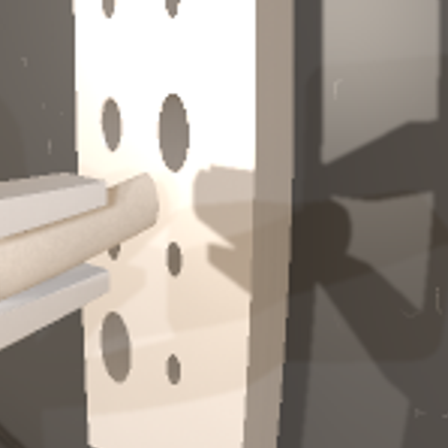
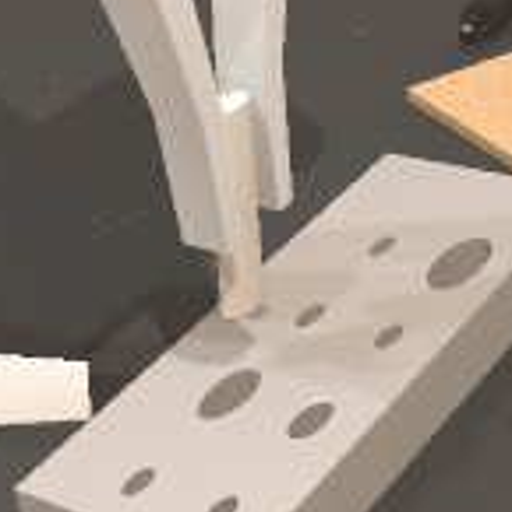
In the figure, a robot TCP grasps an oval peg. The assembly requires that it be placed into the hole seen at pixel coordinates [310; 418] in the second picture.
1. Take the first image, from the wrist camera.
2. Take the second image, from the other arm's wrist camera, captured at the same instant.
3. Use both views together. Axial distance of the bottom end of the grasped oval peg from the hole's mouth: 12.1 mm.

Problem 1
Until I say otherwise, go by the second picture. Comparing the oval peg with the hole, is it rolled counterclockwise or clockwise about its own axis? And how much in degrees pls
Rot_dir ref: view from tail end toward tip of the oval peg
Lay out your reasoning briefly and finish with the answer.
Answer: Across its tip, its midline runs from (233, 304) to (253, 310)
Matched to the hole, that would run from (233, 304) to (253, 310)
So it's rolled about 0°
Answer: 0°

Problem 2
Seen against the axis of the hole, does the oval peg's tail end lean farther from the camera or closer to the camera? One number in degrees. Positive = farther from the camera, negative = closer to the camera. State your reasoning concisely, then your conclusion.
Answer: Tip at (243, 307)
30 mm back along its center line: (231, 164)
If it were straight, that would be at (222, 170)
The difference has a component of 4.8 px farther from the camera
At about 2.58 px/mm, that's 4.8 / 2.58 = 1.9 mm
Its tail end leans asin(1.9 / 30) = 4° that way, so its tip points closer to the camera
Answer: 4

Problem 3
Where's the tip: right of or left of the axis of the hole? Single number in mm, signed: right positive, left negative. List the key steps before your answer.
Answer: Tip at (243, 307), hole at (310, 418)
Gap along the axis ≈ 12.1 mm
Pushed straight in, it lands at (251, 358)
Its miss has a component of 50.2 px left
Scale that way ≈ 5.28 px/mm
Offset = 50.2 / 5.28 = 9.5 mm
Answer: -9.5

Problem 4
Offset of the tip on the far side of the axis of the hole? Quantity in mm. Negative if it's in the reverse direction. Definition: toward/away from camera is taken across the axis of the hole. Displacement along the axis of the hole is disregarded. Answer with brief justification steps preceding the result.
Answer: The second picture: tip at (243, 307), hole at (310, 418)
The first picture: tip at (149, 199), hole at (110, 125)
Let g be the gap along the axis, d the offset away from the second picture's camera, and s the offset to the right in the second picture
s ≈ -9.5 mm
In the second picture it looks 22.8 mm out along the axis: 0.79 g + 0.61 d + 0.01 s = 22.8
In the first picture it looks 16.3 mm across the axis (down is positive): 0.92 d + 0.4 s = 16.3
Solving: g = 12.1 mm, d = 21.8 mm
Answer: 21.8

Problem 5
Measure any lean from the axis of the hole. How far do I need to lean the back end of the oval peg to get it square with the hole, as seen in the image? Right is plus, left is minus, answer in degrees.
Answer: -3°

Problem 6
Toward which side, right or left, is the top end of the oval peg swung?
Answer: right

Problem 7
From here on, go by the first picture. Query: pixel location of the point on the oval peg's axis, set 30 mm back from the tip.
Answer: (38, 250)

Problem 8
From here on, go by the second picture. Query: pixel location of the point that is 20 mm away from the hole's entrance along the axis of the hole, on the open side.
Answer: (299, 329)

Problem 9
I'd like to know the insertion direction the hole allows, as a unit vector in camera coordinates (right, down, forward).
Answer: [0.16, 0.80, 0.57]

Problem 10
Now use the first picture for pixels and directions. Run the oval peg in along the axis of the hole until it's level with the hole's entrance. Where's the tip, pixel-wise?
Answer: (184, 186)
